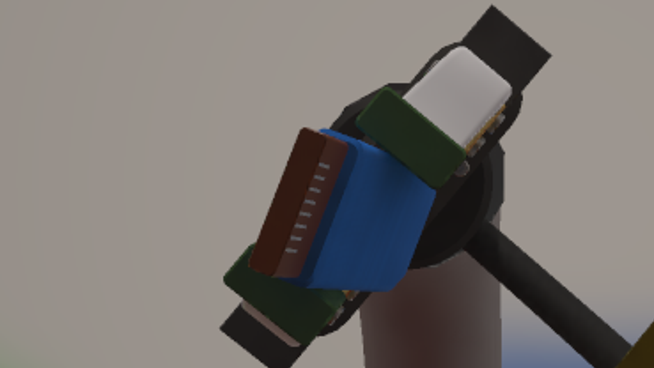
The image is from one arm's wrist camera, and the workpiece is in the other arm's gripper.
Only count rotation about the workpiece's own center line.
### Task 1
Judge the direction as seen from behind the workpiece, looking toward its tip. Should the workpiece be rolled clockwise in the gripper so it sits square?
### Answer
no
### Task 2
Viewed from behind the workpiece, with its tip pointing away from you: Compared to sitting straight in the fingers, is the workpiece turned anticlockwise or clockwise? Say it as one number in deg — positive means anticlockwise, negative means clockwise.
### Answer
-19
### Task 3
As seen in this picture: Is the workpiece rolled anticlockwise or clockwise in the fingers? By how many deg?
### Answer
anticlockwise, 19°
